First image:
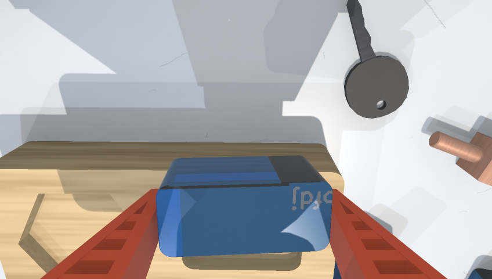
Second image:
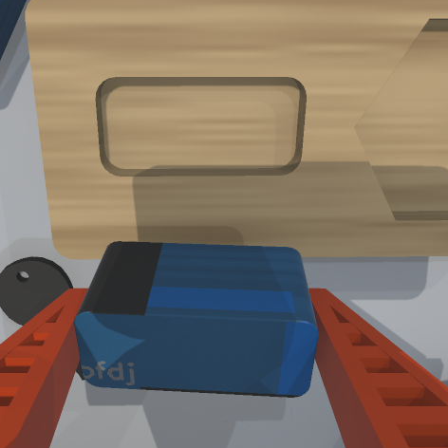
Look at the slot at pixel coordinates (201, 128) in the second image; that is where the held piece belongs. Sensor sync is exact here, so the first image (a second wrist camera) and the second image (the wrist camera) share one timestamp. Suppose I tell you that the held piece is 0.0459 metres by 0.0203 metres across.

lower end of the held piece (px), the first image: (240, 185)
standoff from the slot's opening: 11.2 mm
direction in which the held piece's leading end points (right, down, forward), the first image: [-0.07, -0.23, 0.97]
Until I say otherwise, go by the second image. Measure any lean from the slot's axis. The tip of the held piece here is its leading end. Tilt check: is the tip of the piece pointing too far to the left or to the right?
right
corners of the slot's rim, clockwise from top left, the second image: (93, 77), (308, 76), (300, 175), (101, 176)
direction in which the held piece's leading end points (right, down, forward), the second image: [0.07, -0.49, 0.87]
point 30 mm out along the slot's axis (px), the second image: (206, 158)
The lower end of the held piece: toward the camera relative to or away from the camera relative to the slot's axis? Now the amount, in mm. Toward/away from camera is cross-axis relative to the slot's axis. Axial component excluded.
away, 34.2 mm
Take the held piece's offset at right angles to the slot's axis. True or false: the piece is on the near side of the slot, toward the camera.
False
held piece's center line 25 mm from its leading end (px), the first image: (245, 219)
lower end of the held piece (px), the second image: (202, 279)
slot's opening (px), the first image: (241, 247)
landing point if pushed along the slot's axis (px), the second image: (201, 259)
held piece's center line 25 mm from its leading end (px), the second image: (194, 355)
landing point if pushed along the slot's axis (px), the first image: (241, 170)
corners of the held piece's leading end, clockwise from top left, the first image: (169, 157), (308, 154), (306, 211), (172, 215)
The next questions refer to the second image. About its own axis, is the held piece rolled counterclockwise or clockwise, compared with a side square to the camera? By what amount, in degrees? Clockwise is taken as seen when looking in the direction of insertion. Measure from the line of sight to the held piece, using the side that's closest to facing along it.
counterclockwise, 4.6°
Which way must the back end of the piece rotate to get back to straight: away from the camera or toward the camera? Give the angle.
Toward the camera, 7.6°
